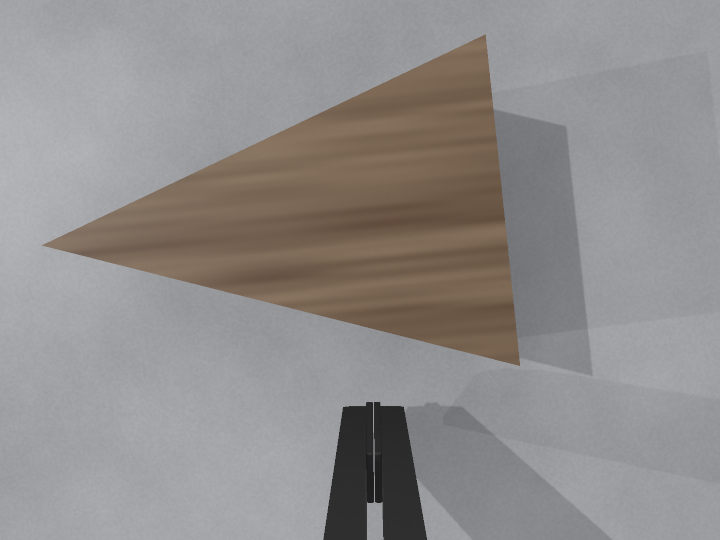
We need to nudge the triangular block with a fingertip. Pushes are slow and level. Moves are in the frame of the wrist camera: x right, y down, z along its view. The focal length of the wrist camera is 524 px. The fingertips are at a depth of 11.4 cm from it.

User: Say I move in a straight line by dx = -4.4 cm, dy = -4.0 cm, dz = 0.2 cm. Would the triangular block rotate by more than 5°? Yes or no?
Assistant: Yes

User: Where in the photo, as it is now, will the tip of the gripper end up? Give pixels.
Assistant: (175, 241)

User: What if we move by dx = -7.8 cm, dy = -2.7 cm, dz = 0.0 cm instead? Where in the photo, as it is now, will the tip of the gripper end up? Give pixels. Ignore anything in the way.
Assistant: (14, 301)

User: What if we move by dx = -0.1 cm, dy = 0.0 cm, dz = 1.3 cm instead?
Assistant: (369, 409)
